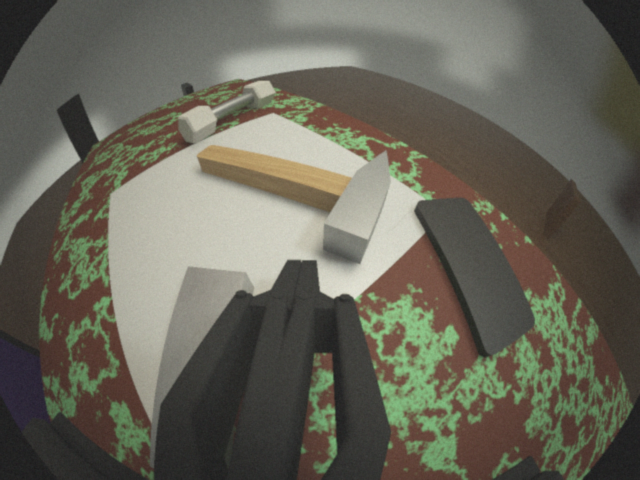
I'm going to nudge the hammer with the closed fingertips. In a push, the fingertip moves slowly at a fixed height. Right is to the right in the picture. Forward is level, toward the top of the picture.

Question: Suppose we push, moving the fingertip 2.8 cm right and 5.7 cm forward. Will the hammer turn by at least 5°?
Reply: No
